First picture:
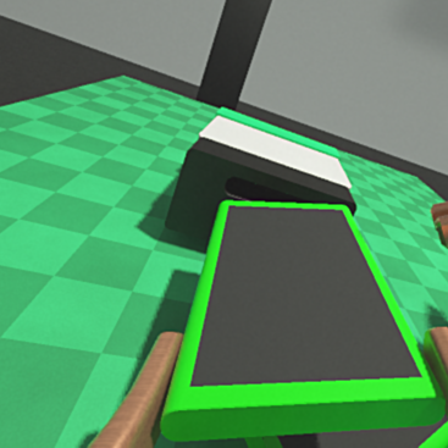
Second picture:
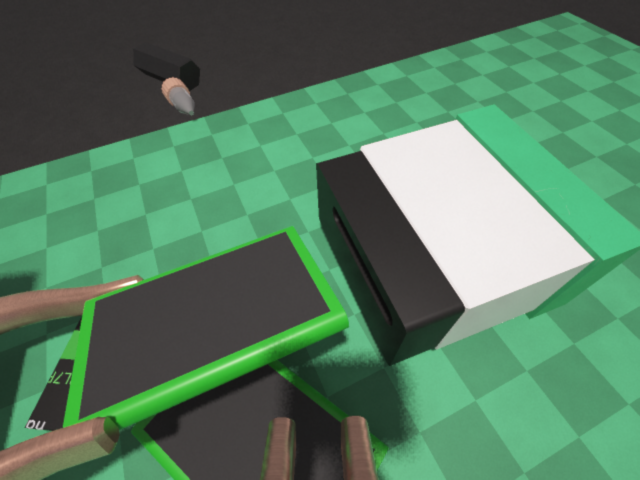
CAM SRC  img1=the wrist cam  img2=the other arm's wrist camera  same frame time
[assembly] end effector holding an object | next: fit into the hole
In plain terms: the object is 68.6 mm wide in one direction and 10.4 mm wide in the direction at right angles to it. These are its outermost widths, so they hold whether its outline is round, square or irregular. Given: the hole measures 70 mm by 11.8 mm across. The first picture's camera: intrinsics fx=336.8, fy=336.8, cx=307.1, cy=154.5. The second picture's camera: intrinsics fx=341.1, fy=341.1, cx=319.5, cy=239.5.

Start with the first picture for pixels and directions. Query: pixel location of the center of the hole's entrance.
[282, 202]
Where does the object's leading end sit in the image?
[285, 211]
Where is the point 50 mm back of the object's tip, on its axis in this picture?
[293, 272]
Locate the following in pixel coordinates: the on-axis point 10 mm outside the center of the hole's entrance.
[282, 209]
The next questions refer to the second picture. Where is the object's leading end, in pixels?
[316, 269]
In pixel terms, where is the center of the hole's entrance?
[359, 260]
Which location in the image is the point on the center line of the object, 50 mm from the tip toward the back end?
[213, 311]
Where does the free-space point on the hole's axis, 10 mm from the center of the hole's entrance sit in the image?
[340, 267]
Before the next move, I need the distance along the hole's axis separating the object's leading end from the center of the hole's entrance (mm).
22 mm
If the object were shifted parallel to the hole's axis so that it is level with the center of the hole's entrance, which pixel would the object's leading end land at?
[359, 255]
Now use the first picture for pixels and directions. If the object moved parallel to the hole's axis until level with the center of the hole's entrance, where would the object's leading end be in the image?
[285, 195]
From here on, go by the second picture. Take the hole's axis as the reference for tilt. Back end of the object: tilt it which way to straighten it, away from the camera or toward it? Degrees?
Away from the camera, 2°
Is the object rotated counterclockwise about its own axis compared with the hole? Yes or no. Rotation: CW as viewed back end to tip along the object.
yes
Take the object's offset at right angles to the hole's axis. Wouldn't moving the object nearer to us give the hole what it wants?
No
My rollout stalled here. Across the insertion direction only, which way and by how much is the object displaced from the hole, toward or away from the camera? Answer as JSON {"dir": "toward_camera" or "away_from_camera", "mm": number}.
{"dir": "toward_camera", "mm": 4}
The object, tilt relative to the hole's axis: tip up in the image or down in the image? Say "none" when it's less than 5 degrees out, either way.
none
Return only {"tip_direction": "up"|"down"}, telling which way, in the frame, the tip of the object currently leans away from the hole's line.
{"tip_direction": "up"}
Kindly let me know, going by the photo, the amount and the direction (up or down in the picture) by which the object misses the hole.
Up, 3 mm
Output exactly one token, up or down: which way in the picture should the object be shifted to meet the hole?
down
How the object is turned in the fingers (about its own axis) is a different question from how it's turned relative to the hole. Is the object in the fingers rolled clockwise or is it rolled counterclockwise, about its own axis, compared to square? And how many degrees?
clockwise, 6 degrees
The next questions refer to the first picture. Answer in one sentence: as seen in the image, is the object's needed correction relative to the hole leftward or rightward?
Its needed correction is leftward.
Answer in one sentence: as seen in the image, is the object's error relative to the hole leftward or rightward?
Its error is rightward.
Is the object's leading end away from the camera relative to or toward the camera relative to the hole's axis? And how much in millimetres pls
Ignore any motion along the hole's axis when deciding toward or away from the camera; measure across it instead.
toward, 5 mm
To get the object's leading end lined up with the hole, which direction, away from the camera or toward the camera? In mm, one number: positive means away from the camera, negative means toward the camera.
5
